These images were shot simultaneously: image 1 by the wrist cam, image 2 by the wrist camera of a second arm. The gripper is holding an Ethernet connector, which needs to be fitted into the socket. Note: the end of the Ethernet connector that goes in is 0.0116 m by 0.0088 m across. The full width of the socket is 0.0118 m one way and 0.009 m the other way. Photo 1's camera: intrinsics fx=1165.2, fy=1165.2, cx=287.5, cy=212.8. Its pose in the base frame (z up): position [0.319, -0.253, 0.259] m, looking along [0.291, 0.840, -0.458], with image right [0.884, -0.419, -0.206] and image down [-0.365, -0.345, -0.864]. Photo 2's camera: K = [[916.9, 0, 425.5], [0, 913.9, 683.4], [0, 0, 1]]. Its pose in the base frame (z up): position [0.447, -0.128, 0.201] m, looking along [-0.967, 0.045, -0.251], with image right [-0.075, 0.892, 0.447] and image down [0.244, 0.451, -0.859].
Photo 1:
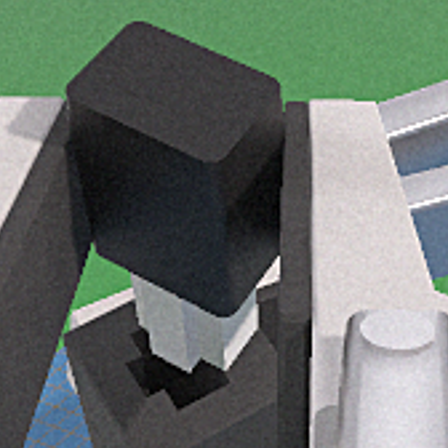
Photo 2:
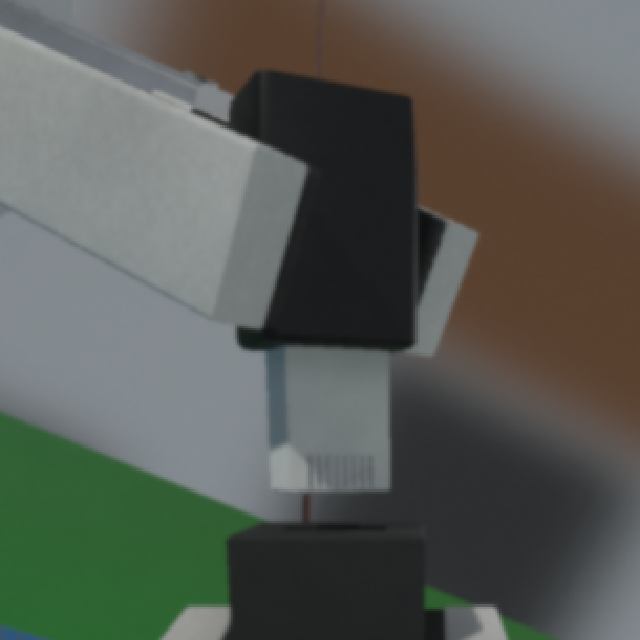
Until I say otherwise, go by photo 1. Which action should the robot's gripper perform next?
Twist the Ethernet connector 27° clockwise, as seen from its back end. Shift the Ethernet connector 3 mm left and 1 mm to the near side. Then slide it straight in.
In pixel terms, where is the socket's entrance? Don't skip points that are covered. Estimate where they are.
(179, 358)
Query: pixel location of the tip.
(198, 327)
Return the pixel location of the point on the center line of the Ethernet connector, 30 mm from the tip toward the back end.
(179, 152)
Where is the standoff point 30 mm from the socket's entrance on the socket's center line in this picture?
(157, 193)
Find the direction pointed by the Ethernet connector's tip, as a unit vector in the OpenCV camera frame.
[0.00, 0.62, 0.79]
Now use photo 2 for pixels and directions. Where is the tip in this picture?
(330, 491)
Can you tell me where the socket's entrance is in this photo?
(334, 528)
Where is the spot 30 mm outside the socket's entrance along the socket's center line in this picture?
(327, 246)
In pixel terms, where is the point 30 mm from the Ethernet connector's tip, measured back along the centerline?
(323, 195)
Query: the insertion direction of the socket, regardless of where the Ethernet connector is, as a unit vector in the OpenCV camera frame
[0.00, 0.97, 0.24]
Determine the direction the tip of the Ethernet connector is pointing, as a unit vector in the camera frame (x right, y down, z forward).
[0.00, 0.97, 0.24]
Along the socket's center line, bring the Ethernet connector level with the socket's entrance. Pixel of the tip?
(331, 530)
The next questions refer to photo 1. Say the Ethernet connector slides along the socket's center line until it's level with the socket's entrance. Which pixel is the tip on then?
(200, 347)
